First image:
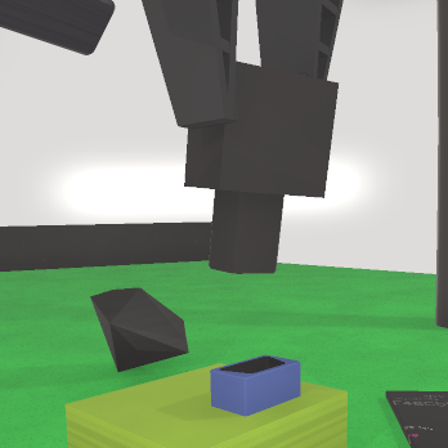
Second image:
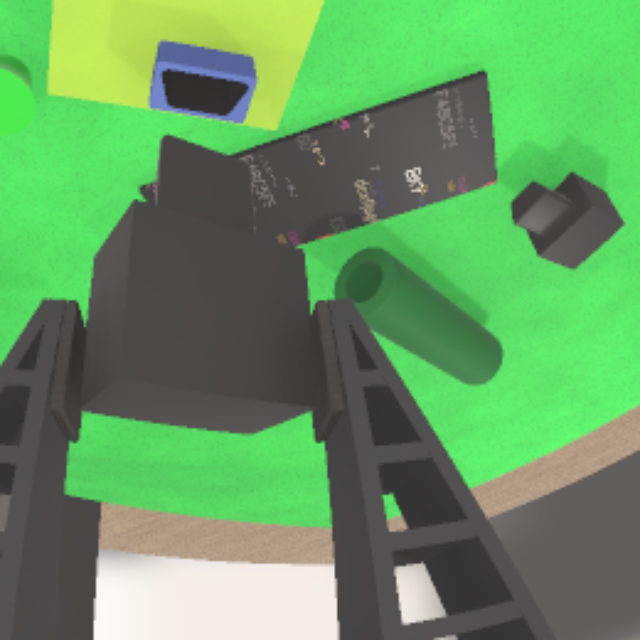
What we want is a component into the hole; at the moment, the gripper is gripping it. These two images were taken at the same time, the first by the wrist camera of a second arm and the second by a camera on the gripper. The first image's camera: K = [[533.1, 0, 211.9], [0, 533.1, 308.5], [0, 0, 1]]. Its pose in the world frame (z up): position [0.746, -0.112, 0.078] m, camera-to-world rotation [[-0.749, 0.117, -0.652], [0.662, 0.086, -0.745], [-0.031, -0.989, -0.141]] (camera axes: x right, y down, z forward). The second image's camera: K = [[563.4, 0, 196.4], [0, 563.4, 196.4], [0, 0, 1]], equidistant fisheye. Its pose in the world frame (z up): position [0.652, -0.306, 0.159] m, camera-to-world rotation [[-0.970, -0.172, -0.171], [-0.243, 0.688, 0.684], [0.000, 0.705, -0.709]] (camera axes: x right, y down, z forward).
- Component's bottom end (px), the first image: (246,270)
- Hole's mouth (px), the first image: (256,365)
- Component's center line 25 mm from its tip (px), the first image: (254,186)
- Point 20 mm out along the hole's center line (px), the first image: (254,301)
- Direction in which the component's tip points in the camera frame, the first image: [-0.08, 0.97, 0.23]
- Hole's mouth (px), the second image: (202,94)
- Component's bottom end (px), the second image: (198,161)
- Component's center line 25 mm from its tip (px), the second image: (197,260)
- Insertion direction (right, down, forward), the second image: [0.00, -0.70, 0.71]
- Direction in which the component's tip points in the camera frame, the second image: [0.01, -0.80, 0.60]
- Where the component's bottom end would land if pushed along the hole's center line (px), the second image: (198,87)
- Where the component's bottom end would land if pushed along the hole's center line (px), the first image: (248,365)
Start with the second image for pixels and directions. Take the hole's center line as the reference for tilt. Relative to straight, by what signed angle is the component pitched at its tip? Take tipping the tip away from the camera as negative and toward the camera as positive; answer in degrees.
+8°
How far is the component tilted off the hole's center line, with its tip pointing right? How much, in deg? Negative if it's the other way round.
1
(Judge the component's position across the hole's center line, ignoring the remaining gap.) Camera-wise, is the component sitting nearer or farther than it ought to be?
nearer
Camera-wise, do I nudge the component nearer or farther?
farther
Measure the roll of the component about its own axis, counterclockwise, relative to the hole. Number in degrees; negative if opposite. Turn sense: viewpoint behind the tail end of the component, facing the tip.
-15
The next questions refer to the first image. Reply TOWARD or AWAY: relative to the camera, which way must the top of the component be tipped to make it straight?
AWAY
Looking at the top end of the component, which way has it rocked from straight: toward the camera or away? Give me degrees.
Toward the camera, 5°
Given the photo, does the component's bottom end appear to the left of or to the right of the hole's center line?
Left
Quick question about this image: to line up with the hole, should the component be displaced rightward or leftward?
It should be displaced rightward.
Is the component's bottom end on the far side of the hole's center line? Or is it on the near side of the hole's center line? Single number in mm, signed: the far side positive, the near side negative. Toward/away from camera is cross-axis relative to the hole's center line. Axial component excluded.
0
